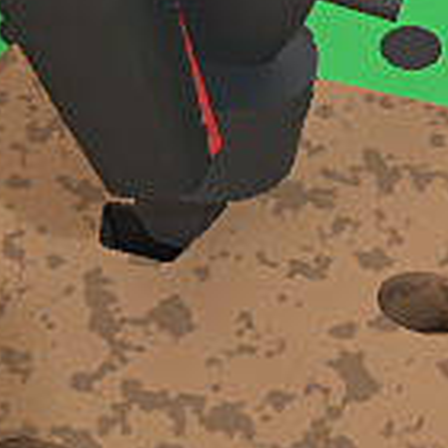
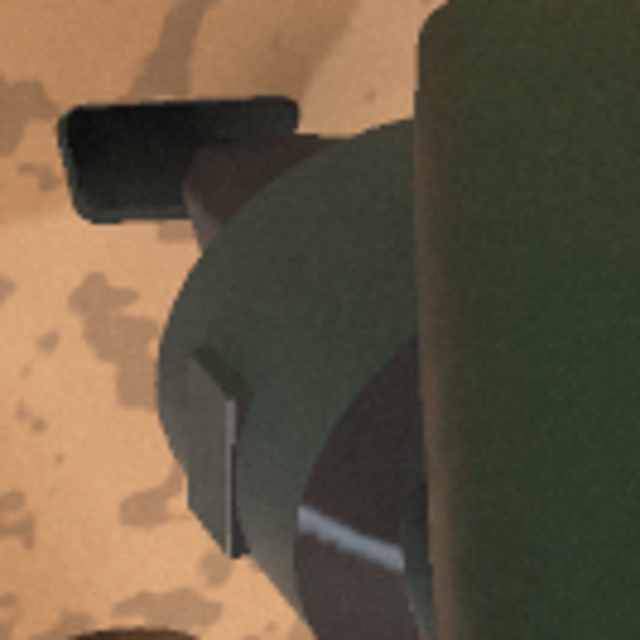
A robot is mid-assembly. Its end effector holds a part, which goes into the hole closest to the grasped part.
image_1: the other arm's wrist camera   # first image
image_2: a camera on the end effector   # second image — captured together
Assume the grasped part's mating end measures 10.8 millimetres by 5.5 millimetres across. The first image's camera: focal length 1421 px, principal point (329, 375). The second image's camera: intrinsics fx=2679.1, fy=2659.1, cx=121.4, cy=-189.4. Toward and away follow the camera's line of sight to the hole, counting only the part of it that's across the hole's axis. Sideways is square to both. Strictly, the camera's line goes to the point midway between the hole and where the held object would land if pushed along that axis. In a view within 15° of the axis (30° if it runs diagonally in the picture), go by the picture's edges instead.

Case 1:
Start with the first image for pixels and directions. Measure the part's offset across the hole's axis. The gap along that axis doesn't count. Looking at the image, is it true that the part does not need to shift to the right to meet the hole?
Yes
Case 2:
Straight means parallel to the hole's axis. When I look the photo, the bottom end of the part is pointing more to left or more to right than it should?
left
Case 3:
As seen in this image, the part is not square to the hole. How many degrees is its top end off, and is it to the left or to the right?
11 degrees, to the right
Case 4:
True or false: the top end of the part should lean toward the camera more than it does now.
True
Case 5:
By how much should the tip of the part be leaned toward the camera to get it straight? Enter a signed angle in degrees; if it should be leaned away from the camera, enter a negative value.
-3°
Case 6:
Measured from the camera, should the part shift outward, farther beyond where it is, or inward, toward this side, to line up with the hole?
Outward
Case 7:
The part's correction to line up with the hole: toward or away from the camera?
Away
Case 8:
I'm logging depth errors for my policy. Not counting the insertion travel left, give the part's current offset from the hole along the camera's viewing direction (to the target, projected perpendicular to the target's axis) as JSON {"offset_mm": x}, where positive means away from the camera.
{"offset_mm": -1}
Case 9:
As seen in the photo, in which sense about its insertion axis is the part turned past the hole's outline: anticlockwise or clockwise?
anticlockwise
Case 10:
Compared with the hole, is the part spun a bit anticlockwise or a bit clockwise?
anticlockwise
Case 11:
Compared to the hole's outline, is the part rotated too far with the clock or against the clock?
against
